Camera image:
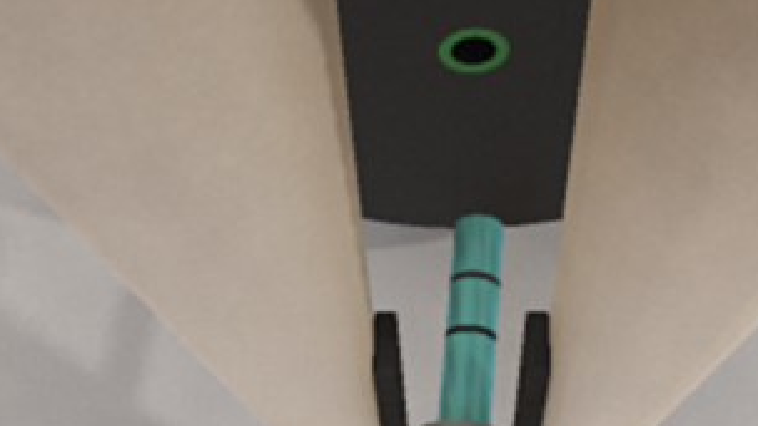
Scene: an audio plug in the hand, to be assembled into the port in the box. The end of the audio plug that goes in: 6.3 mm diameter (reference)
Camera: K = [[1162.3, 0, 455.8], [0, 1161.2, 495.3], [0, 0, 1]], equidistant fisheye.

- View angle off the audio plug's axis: 58.4 deg

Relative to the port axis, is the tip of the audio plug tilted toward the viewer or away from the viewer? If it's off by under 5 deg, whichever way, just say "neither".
neither
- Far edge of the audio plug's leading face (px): (480, 231)
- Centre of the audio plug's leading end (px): (479, 222)
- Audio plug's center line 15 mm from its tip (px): (471, 325)
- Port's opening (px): (473, 51)
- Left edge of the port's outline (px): (450, 52)
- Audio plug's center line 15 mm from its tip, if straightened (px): (487, 326)

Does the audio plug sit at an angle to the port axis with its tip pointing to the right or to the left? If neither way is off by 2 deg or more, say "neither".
Right
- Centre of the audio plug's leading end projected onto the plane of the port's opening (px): (466, 50)
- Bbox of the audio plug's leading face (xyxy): [462, 213, 497, 231]
